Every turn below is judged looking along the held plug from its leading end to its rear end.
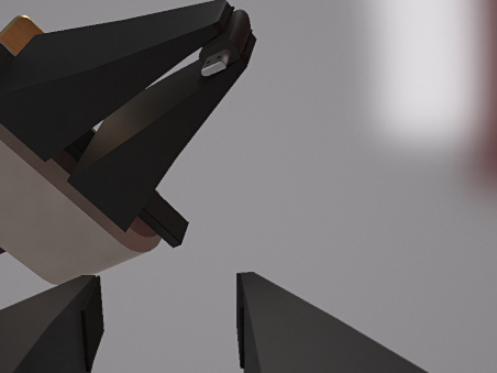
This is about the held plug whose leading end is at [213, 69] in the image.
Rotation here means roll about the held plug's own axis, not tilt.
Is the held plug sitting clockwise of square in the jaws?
yes
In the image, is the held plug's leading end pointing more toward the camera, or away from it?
toward
